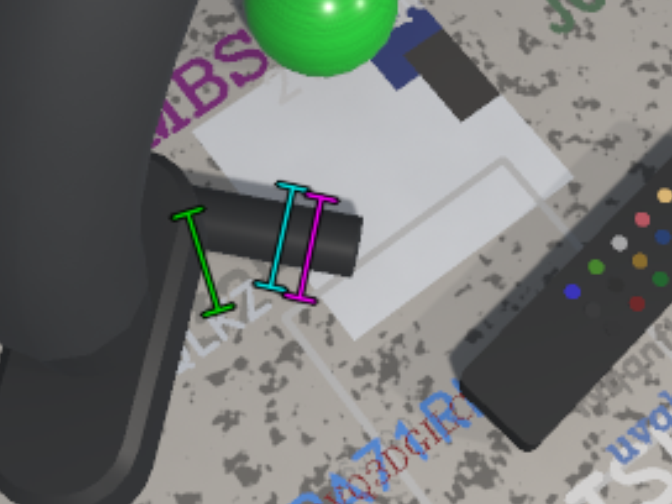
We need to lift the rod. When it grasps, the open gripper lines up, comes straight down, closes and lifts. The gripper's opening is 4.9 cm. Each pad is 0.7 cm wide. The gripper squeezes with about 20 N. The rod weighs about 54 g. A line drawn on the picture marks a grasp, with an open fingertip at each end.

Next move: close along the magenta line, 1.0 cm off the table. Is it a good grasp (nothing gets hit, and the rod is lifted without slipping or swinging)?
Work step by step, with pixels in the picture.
Open fingertips: (299, 298) and (321, 197)
Way in: clear.
The fingers overlap it by 1.8 cm from their tips.
Width at the pads: 2.7 cm
Once gripped, the pads press on it head-on.
Weight: about 54 g
Center of mass: (253, 227), 2.7 cm horizontally from the middle of where it's gripped
The pads can hold that.
Answer: Yes.
